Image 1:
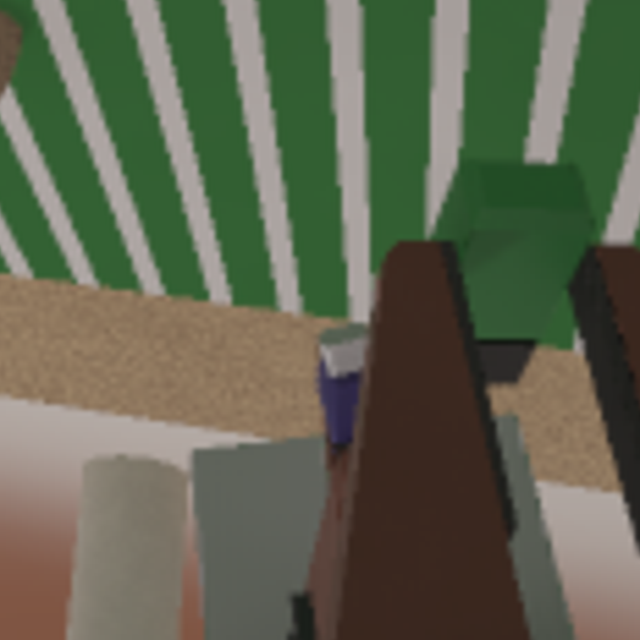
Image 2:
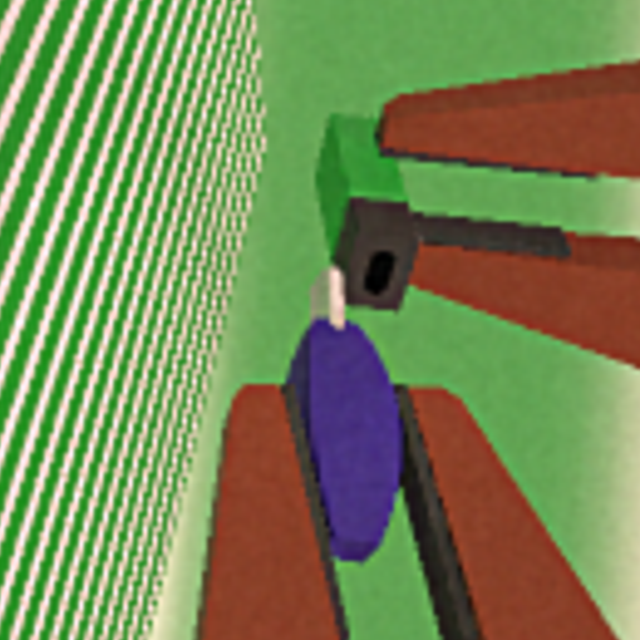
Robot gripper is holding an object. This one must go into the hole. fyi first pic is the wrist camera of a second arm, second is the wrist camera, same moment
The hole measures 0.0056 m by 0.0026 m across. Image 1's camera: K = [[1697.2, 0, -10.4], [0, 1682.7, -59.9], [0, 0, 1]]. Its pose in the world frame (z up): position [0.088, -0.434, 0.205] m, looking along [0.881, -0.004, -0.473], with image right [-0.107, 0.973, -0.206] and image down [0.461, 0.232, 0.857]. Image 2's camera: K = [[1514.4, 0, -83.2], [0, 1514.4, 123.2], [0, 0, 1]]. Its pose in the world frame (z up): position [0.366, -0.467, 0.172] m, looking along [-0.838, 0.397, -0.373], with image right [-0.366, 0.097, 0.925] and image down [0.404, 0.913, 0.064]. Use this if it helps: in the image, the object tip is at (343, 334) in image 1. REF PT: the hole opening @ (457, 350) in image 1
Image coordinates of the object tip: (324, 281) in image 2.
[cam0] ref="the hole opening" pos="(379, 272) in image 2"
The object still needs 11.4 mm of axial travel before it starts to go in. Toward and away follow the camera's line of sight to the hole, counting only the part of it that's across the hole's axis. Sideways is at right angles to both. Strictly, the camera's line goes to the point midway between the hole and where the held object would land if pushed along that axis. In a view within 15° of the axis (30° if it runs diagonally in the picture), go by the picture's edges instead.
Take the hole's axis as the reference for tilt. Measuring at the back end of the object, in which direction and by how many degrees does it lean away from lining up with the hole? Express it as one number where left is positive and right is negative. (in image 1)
-17°
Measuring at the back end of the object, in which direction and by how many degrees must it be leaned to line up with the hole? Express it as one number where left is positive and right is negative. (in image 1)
+17°
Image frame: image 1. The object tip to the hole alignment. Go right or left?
right
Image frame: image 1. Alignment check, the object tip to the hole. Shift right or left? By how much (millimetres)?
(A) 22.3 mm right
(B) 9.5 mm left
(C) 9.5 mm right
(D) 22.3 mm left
C
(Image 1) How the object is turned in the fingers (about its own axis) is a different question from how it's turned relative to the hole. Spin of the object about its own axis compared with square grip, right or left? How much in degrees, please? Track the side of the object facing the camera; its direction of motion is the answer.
right, 6°
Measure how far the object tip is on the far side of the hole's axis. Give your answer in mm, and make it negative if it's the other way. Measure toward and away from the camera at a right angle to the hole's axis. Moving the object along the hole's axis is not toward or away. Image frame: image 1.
4.3
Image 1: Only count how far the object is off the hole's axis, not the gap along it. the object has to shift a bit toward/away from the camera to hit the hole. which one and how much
toward, 4.3 mm
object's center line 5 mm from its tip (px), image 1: (351, 361)
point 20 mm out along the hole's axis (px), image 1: (409, 459)
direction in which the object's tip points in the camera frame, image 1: [-0.30, -0.68, -0.67]
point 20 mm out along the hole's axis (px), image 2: (412, 408)
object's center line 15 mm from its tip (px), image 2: (337, 426)
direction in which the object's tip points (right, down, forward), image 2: [0.09, -0.77, 0.63]
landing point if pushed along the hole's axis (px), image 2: (310, 211)
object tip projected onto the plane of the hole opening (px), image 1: (365, 267)
